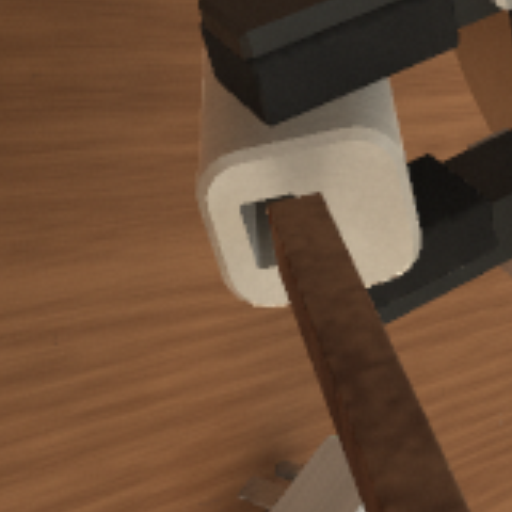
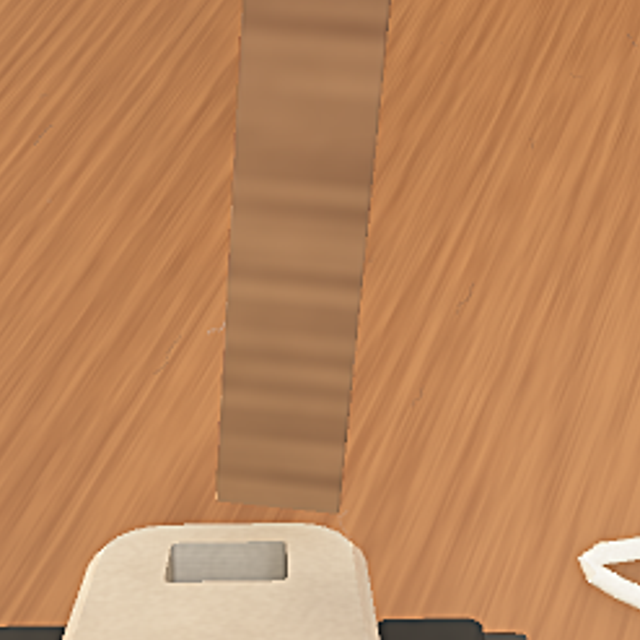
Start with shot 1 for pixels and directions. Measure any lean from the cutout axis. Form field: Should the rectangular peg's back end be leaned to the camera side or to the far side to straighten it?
The back end should be leaned 7° to the far side.
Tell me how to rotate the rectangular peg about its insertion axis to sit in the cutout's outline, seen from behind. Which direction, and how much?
Counterclockwise, 5 degrees
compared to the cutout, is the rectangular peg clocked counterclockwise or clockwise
clockwise
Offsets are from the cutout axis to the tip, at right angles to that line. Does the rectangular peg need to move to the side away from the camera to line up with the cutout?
Yes
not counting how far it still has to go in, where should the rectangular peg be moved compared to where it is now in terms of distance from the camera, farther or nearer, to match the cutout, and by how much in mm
farther, 5 mm
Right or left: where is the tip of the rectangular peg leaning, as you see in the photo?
left
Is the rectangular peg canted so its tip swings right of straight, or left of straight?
Left
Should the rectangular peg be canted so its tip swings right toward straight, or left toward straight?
Right
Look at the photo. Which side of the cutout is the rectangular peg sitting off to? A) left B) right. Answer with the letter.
B
